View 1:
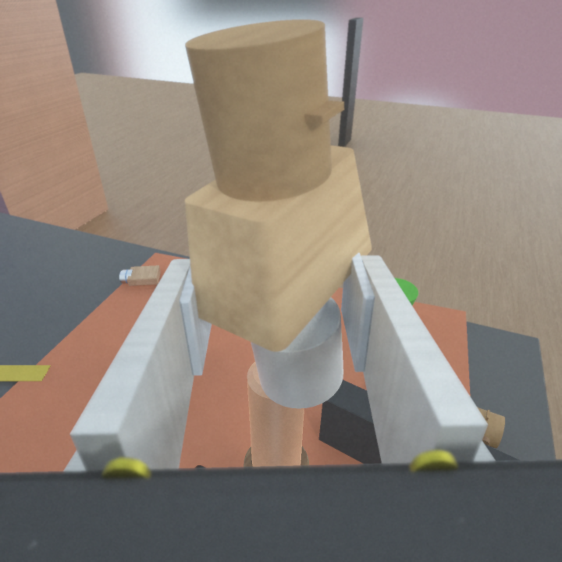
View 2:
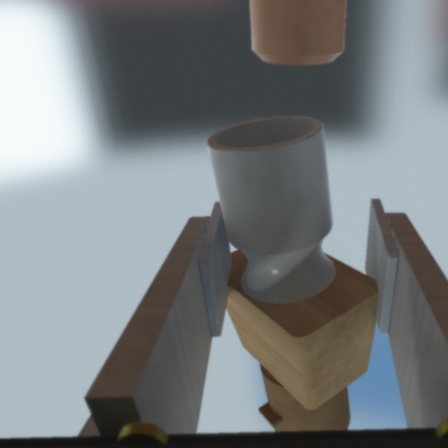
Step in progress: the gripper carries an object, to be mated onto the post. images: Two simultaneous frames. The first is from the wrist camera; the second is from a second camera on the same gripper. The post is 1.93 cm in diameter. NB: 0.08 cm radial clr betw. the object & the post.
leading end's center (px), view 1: (301,373)
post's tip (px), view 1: (276,371)
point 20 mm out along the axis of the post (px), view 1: (276,325)
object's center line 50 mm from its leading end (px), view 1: (280,222)
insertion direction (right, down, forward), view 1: [-0.01, 0.81, 0.58]
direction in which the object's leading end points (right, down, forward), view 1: [0.12, 0.78, 0.61]
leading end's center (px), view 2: (264,131)
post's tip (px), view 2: (298,58)
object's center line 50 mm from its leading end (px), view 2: (296,322)
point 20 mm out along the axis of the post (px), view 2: (298,149)
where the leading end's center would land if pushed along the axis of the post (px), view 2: (262,69)
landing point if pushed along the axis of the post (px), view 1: (299,400)
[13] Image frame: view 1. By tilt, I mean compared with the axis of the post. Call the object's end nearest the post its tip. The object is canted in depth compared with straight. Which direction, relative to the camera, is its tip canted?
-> Away from the camera
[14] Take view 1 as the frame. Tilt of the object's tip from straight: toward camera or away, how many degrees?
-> Away, 3°
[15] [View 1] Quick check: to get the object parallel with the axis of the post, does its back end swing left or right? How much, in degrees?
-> right, 7°
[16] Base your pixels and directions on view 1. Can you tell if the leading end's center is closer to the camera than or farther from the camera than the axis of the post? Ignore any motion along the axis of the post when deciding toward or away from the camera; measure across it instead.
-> closer
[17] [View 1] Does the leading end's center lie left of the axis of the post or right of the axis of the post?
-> right
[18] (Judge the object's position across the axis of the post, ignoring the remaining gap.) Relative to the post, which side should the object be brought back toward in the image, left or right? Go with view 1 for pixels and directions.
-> Left
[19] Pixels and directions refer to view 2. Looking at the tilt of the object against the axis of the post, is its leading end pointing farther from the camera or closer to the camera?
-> farther
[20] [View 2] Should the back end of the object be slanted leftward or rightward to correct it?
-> It should be slanted leftward.
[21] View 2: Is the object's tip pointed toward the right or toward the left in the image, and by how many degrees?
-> Toward the left, 7°
